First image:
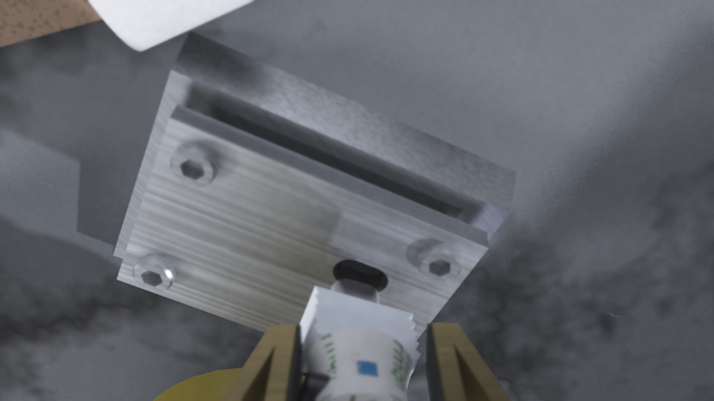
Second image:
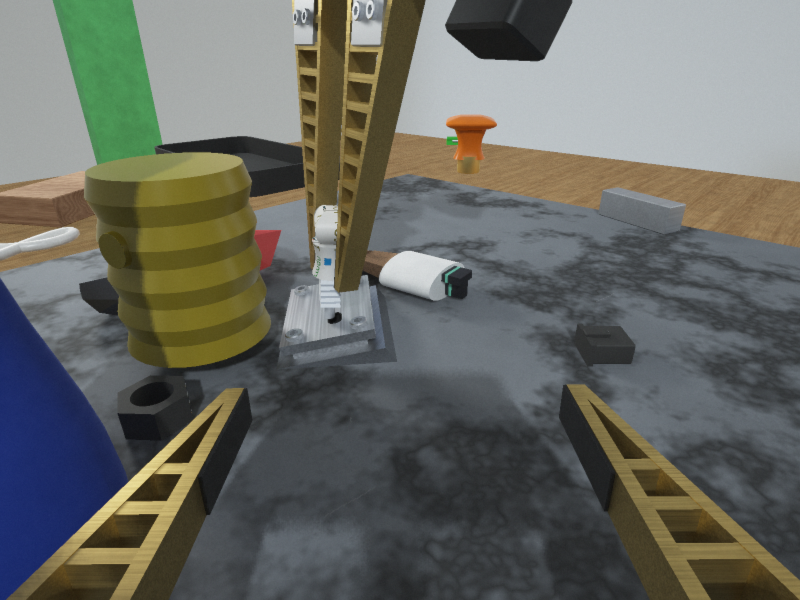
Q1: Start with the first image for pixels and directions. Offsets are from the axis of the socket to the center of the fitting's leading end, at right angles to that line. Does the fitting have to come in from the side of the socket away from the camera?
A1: Yes

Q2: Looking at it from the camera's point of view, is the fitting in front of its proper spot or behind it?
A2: behind

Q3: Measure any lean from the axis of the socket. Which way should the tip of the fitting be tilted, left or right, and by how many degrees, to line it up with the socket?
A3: Right, 6 degrees

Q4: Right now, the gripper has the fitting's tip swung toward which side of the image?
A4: Left

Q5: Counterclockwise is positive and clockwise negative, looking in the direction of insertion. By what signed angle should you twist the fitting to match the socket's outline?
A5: -4°

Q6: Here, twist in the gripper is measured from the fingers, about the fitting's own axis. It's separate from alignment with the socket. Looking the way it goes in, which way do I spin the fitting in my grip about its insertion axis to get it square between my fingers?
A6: Counterclockwise

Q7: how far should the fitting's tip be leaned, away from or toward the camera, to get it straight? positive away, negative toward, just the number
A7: -12°

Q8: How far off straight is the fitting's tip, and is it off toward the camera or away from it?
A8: 12°, away from the camera
